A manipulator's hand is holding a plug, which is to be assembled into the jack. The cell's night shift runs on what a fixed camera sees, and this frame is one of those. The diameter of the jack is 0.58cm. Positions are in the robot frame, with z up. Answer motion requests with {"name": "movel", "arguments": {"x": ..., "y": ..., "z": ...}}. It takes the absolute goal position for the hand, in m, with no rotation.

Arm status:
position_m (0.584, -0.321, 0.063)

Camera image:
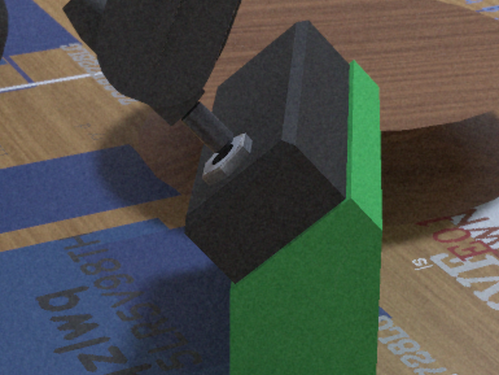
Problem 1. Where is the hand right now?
(0.584, -0.321, 0.063)
